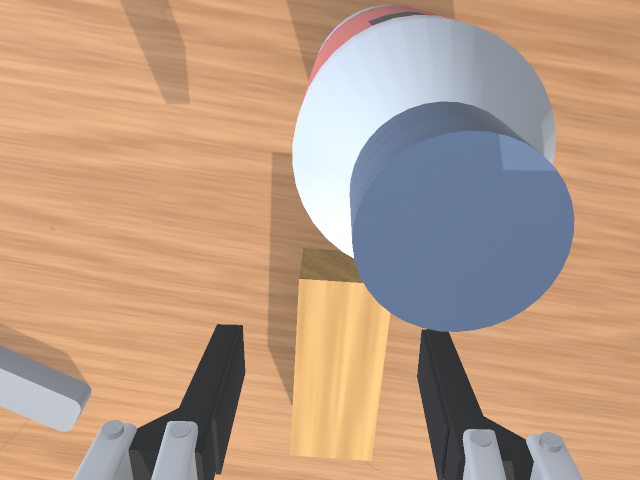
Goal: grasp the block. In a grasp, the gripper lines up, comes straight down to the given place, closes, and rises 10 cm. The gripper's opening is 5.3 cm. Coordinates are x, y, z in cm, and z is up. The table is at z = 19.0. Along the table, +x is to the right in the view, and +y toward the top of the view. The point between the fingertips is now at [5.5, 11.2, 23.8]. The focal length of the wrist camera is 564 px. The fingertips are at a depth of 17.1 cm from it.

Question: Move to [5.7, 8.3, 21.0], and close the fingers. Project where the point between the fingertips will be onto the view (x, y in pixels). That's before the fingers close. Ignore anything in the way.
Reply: [335, 370]

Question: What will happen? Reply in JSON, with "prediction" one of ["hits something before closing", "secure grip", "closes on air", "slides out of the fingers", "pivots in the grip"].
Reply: {"prediction": "secure grip"}
